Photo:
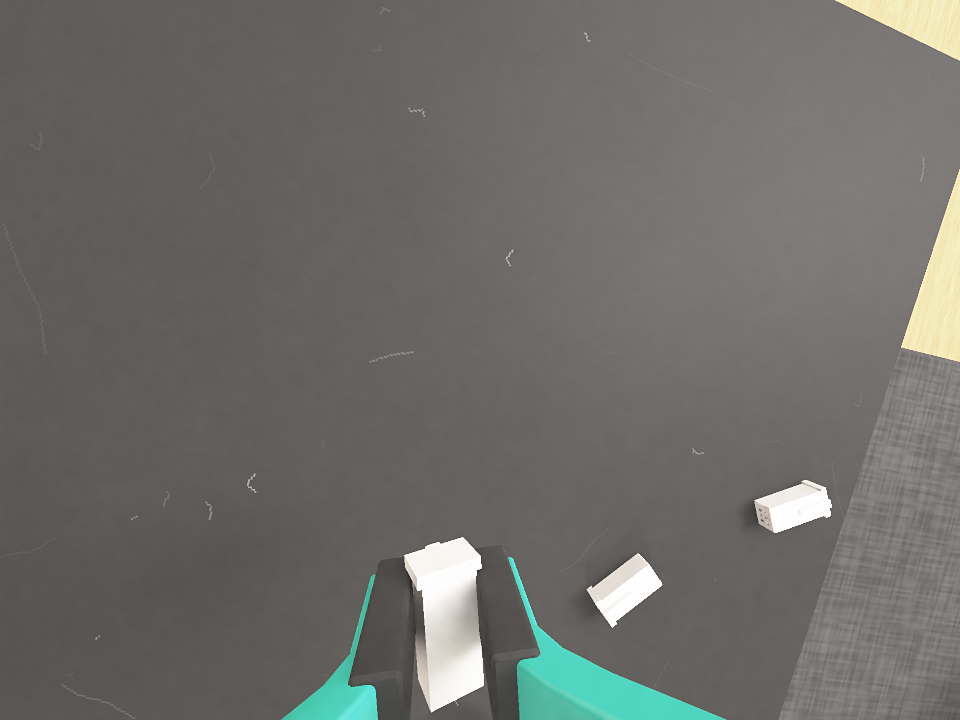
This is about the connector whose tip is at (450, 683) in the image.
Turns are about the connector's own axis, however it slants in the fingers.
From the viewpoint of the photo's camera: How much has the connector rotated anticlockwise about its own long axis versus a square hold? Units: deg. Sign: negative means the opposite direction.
20
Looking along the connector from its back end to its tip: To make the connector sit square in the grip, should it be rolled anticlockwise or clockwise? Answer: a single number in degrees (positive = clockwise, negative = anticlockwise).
20
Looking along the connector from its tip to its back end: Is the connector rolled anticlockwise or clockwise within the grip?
Clockwise
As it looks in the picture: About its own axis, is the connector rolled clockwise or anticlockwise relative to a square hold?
Anticlockwise
